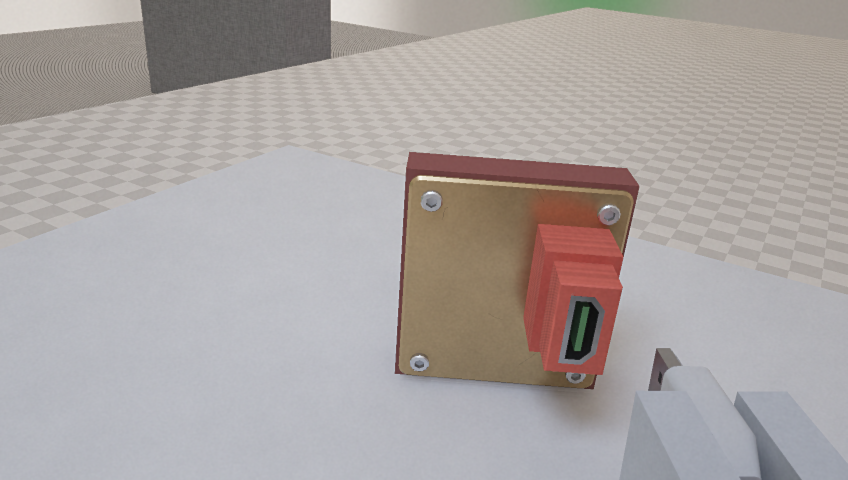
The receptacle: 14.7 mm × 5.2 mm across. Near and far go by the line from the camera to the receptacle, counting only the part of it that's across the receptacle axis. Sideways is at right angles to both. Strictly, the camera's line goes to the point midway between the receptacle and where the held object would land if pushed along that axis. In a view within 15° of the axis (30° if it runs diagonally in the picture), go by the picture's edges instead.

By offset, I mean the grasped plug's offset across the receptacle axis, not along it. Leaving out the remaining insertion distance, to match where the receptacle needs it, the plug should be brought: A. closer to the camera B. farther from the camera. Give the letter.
A
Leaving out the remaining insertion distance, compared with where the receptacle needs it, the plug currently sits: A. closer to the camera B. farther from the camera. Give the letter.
B
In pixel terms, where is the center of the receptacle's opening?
[582, 331]
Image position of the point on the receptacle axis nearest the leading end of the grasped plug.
[593, 365]
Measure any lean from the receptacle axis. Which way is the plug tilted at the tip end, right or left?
Left
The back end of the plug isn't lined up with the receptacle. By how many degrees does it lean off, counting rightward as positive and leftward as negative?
+3.7°
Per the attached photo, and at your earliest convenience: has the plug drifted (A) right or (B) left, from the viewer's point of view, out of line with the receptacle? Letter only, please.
A
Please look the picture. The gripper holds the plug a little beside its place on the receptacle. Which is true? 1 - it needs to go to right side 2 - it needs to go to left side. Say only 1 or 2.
2
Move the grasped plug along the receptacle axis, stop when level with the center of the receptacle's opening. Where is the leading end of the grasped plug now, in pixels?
[645, 342]
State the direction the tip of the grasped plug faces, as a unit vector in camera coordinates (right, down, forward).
[-0.01, -0.41, 0.91]
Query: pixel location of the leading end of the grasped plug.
[661, 377]
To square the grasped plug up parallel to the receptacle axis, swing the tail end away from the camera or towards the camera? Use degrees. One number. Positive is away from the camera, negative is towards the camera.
+0.3
